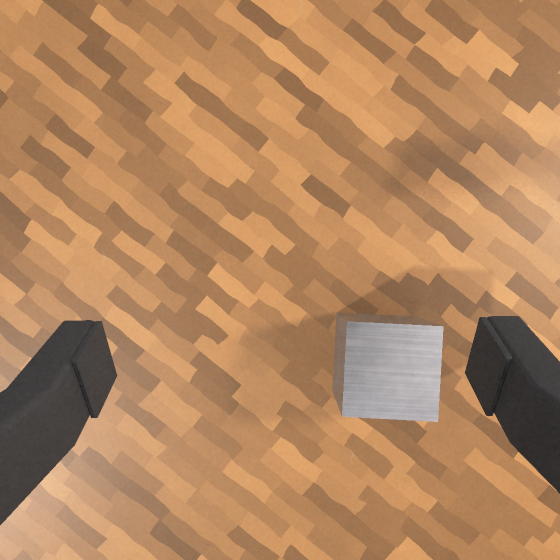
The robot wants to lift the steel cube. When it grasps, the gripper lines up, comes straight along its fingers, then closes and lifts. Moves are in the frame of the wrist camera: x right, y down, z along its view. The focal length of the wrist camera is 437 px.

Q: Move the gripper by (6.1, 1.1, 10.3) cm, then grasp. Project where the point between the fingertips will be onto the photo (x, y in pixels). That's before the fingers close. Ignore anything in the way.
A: (403, 338)

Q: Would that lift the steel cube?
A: Yes.

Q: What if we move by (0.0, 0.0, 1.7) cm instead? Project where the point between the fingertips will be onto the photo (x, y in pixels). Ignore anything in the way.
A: (288, 339)

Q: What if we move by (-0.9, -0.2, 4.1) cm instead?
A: (263, 325)

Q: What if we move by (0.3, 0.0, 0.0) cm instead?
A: (300, 347)

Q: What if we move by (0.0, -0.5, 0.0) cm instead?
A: (289, 331)

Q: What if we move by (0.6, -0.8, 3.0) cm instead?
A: (304, 310)

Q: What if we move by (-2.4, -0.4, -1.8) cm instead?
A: (192, 340)

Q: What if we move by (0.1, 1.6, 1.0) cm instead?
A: (292, 393)

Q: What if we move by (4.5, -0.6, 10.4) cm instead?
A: (371, 304)
